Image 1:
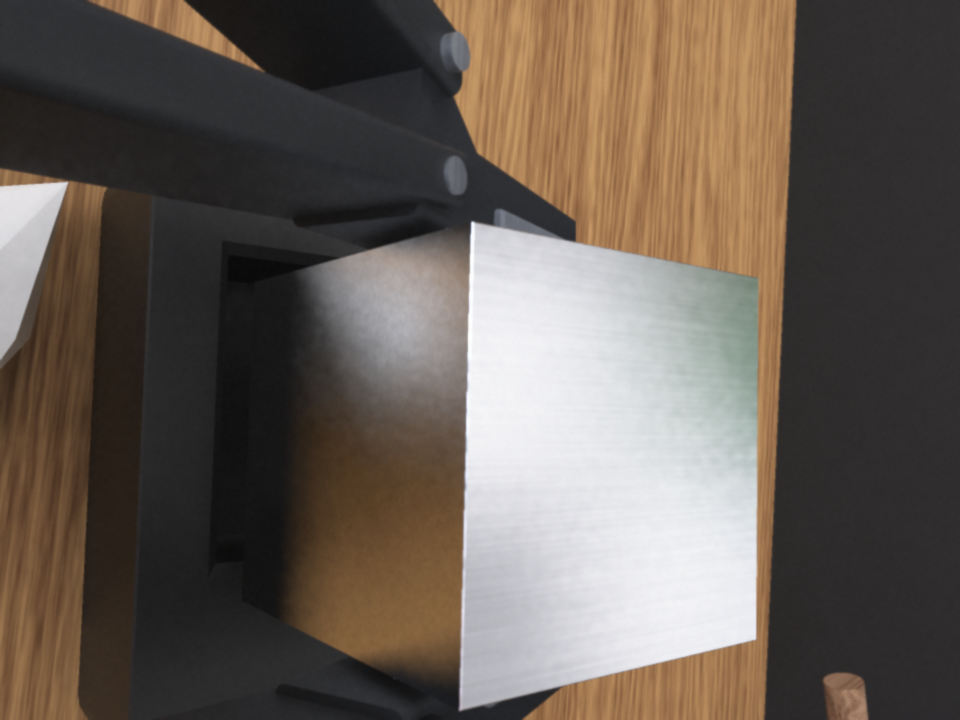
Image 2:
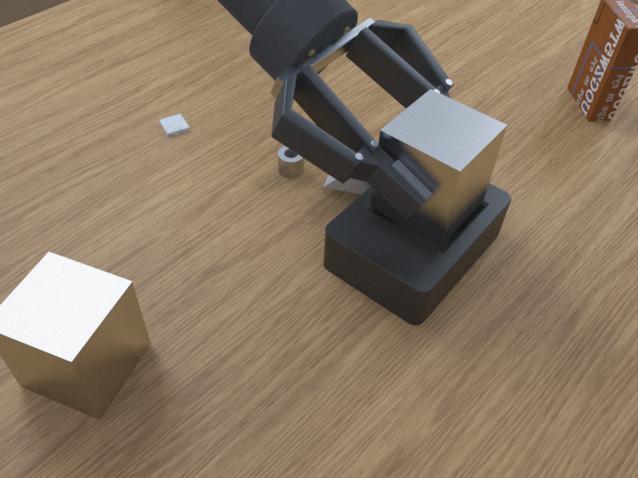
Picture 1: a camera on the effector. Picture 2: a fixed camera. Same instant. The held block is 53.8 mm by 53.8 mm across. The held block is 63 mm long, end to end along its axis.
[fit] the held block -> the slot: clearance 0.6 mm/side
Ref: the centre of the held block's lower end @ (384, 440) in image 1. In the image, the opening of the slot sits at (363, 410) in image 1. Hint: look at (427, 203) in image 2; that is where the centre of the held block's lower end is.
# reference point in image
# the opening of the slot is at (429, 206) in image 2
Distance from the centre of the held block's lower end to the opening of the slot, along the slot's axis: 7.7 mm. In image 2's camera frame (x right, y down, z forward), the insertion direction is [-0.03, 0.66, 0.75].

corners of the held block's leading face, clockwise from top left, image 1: (253, 282), (499, 311), (493, 570), (241, 600)
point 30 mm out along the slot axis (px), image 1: (451, 413)
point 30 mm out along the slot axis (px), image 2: (436, 173)
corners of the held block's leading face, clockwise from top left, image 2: (370, 205), (415, 164), (483, 200), (440, 246)
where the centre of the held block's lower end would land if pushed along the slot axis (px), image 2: (425, 211)
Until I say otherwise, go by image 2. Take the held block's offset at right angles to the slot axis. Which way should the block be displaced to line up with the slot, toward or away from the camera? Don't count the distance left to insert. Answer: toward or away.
away
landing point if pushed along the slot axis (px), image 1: (364, 438)
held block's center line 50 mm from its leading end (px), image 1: (566, 454)
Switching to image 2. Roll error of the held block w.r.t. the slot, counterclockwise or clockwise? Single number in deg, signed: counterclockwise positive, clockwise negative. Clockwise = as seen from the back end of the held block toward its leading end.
0.0
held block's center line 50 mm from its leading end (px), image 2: (440, 144)
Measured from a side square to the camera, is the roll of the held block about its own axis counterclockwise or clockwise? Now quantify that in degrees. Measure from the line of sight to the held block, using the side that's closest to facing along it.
clockwise, 24.0°
